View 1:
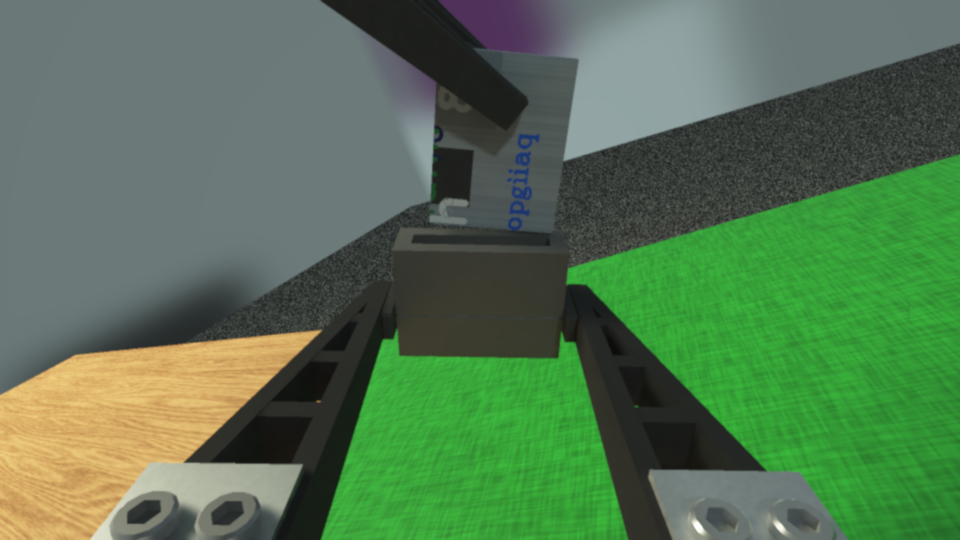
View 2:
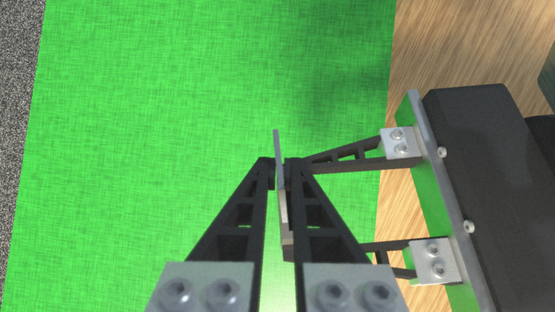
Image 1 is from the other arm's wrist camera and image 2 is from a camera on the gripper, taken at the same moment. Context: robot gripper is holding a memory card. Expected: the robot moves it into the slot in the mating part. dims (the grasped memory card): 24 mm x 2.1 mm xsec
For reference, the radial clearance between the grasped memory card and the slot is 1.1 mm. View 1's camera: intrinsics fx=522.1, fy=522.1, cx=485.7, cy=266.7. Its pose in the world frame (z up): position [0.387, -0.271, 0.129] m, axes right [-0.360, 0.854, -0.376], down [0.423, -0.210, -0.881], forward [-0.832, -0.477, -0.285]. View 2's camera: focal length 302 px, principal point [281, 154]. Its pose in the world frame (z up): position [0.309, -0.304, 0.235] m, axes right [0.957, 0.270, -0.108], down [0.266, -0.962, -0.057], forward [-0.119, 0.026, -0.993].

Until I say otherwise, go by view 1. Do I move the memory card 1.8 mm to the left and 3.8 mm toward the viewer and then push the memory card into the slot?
No. Tilt the memory card's tail end 4° to the left and 3° toward the viewer, pivoting on its leading end. Then make that move, and slide it straight in.
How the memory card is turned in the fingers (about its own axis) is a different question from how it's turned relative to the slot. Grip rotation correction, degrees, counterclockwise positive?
-6°
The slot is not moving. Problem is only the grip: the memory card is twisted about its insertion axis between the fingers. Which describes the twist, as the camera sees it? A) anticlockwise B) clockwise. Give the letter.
A
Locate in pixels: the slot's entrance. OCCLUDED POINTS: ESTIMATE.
[481, 240]
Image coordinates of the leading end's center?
[490, 227]
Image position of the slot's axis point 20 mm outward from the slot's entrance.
[483, 134]
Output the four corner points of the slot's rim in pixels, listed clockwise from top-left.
[413, 234], [548, 236], [550, 246], [411, 243]
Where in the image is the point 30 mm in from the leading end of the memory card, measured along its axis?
[507, 64]
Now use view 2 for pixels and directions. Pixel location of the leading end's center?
[282, 195]
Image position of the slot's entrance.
[291, 200]
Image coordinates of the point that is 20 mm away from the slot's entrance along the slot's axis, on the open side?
[293, 182]
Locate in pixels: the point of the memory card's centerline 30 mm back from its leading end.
[278, 160]
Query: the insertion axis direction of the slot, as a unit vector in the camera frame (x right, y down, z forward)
[-0.02, 0.46, 0.89]
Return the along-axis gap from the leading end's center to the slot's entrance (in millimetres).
1.0 mm
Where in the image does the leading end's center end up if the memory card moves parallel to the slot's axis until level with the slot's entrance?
[282, 196]
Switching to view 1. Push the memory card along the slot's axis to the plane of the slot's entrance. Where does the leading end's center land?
[490, 232]
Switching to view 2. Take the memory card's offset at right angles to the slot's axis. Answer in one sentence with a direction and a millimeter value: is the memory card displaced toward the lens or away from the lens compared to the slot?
It is displaced 1.2 mm away from the lens.
